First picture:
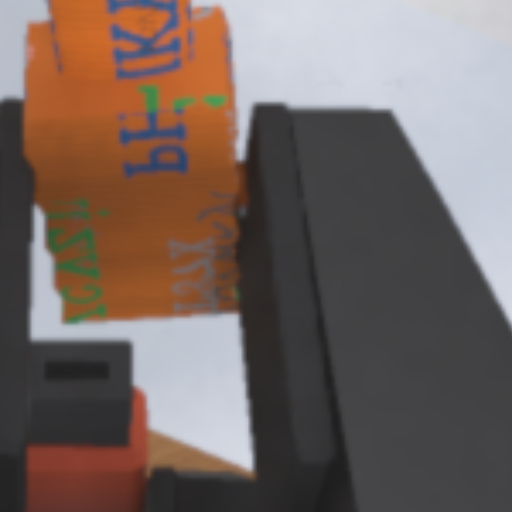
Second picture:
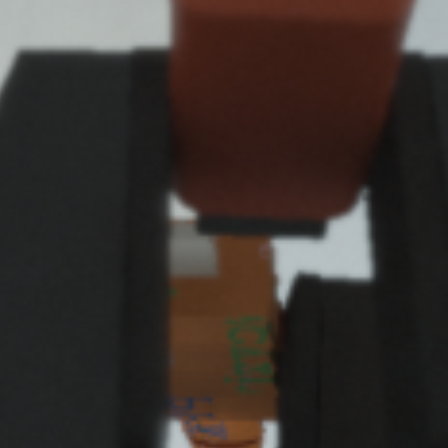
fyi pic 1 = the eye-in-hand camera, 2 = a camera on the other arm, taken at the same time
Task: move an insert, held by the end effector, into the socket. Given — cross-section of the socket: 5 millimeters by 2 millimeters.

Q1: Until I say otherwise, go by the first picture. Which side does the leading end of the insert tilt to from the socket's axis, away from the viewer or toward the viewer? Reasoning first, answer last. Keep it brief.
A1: If it were straight, the insert would be seen about 39° from end-on
It's seen about 32° from end-on
Its rear end leans 39 - 32 = 7° toward the viewer, so its leading end points away from the viewer
=> Away

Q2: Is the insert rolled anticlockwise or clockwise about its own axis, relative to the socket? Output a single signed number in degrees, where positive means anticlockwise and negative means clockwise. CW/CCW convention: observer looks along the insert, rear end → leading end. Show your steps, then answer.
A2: Across its leading end, its midline runs from [121, 312] to [184, 308]
Matched to the socket, that would run from [121, 312] to [184, 308]
So it's rolled about 0°
=> 0

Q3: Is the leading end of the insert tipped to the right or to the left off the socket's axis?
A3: Right
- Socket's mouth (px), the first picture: [76, 369]
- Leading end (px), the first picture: [152, 310]
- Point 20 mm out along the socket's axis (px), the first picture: [78, 190]
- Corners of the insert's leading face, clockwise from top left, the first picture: [121, 303], [183, 299], [184, 317], [121, 321]
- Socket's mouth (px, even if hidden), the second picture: [262, 197]
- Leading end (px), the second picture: [179, 232]
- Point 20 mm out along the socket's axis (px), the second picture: [250, 291]
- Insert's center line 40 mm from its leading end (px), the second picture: [224, 433]
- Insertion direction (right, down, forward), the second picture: [-0.02, -0.29, -0.96]
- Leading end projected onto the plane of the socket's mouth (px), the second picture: [179, 194]
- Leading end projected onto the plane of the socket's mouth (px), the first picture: [148, 369]

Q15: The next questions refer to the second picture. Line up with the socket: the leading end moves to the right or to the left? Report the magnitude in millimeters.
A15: Right, 5.5 mm
